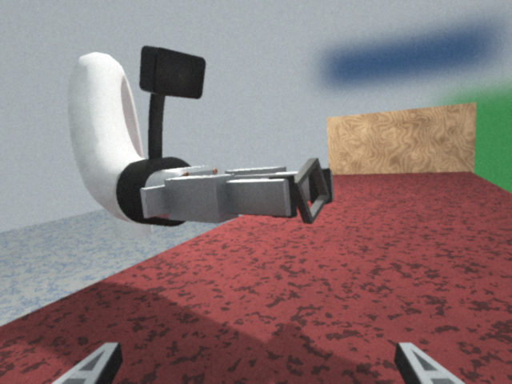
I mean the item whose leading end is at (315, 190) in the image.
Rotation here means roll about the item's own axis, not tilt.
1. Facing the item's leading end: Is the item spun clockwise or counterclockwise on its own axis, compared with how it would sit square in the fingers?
Counterclockwise
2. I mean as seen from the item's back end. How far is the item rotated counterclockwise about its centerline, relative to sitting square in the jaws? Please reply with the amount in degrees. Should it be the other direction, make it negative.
-26
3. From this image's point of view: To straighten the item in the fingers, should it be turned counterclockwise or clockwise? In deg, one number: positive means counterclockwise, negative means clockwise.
-26
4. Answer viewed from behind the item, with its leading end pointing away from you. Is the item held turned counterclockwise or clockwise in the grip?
Clockwise
